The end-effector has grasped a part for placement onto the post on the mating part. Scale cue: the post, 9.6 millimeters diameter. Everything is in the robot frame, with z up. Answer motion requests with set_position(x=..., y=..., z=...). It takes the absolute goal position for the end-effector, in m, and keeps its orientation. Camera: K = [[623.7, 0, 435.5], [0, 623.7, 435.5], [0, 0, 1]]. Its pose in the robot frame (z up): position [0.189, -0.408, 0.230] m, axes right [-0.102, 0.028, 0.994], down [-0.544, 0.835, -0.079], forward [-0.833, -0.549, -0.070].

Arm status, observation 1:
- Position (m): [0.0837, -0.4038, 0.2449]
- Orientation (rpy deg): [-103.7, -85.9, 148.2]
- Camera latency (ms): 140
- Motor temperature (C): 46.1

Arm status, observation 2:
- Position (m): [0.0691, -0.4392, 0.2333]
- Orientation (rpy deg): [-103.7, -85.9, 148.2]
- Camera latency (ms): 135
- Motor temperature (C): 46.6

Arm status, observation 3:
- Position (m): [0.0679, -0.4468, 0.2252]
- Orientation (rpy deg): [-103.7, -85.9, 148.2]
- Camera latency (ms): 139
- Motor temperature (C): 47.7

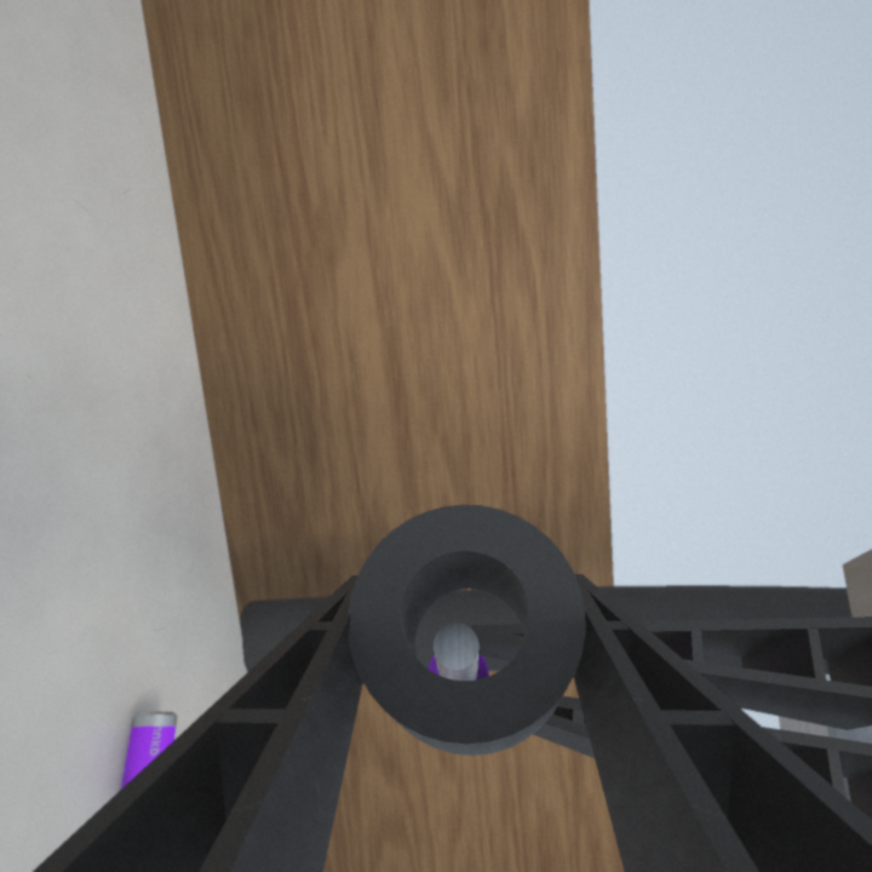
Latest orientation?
[-103.7, -85.9, 148.2]
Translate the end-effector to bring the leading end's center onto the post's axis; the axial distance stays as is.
set_position(x=0.0682, y=-0.4496, z=0.2225)
